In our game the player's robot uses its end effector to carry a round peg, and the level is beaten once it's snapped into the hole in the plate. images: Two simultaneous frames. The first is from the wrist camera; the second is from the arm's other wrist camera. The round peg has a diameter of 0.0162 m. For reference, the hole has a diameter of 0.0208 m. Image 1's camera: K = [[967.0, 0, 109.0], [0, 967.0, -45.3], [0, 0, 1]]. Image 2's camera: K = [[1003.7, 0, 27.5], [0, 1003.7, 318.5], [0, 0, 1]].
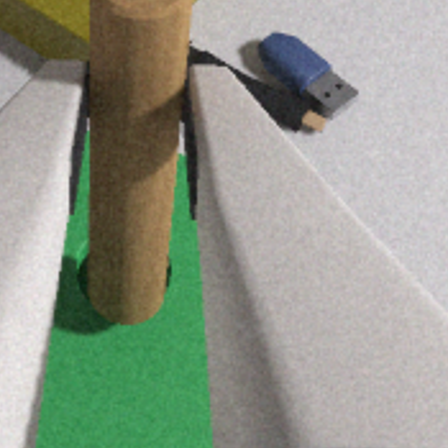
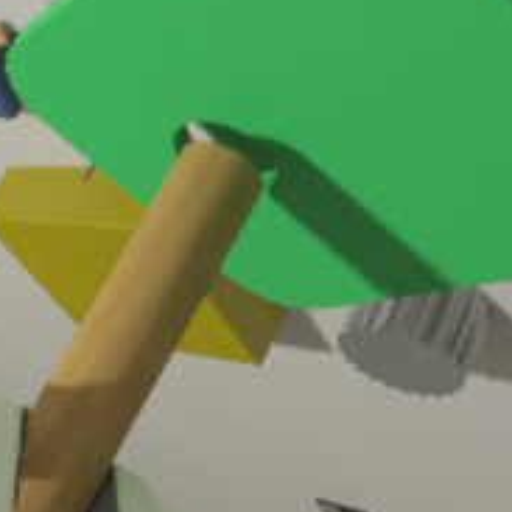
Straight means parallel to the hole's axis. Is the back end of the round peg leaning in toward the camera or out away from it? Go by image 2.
away
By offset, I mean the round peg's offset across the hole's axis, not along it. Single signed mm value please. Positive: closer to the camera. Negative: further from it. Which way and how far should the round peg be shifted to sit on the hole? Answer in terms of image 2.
-8.5
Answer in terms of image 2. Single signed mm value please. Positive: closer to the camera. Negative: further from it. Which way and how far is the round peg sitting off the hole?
8.5
